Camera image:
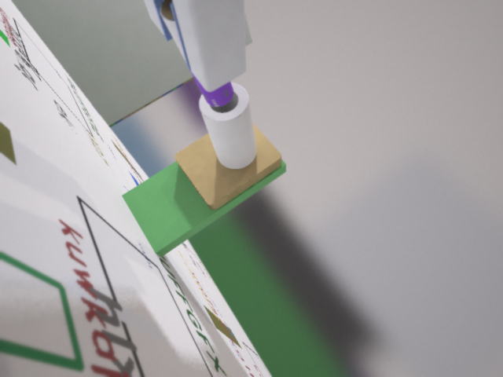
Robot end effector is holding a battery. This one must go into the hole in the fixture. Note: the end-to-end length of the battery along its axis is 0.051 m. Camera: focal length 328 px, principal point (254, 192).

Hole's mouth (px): (223, 100)
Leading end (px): (219, 94)
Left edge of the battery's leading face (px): (205, 98)
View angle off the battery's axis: 39.1 degrees
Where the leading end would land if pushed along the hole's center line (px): (221, 102)
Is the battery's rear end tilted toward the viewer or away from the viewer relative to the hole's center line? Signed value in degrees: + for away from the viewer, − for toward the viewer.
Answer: -3.9
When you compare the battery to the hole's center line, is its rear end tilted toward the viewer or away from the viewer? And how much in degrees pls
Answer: Toward, 3.9 degrees
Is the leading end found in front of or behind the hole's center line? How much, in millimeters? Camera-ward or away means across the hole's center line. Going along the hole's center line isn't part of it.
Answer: In front, 0.5 mm
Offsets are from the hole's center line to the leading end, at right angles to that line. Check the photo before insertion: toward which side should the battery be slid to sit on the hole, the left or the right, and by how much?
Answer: The right, 1.3 mm
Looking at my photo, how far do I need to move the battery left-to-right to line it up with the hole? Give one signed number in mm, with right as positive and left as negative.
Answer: +1.3 mm
